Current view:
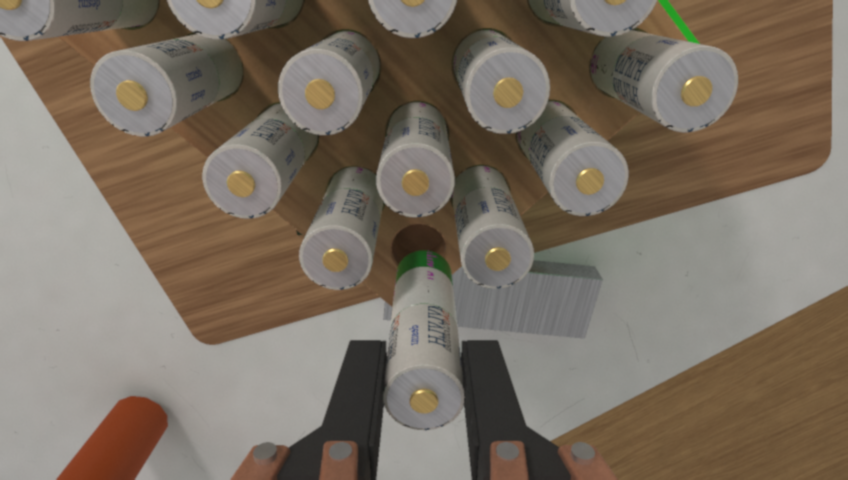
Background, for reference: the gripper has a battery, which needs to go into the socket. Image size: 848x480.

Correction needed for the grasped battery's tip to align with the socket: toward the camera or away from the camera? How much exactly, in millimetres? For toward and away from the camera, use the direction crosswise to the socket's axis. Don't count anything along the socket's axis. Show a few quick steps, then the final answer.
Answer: Tip at (423, 275), socket at (418, 249)
Gap along the axis ≈ 11.9 mm
Pushed straight in, it lands at (423, 260)
Its miss has a component of 10.6 px away from the camera
Scale that way ≈ 2.23 px/mm
Offset = 10.6 / 2.23 = 4.8 mm
=> Toward, 4.8 mm
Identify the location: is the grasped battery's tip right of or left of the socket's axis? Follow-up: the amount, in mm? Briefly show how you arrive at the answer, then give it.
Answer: Tip at (423, 275), socket at (418, 249)
Gap along the axis ≈ 11.9 mm
Pushed straight in, it lands at (423, 260)
Its miss has a component of 5.2 px right
Scale that way ≈ 2.52 px/mm
Offset = 5.2 / 2.52 = 2.1 mm
=> Right, 2.1 mm
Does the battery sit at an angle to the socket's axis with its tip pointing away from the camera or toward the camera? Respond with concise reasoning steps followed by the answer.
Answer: If it were straight, the battery would be seen about 30° from end-on
It's seen about 27° from end-on
Its rear end leans 30 - 27 = 3° toward the camera, so its tip points away from the camera
=> Away
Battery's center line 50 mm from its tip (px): (423, 353)
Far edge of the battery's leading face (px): (423, 299)
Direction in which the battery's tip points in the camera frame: [0.00, -0.39, 0.92]
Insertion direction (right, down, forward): [0.00, -0.44, 0.90]
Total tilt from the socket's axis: 3 degrees
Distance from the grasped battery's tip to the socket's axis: 5.2 mm
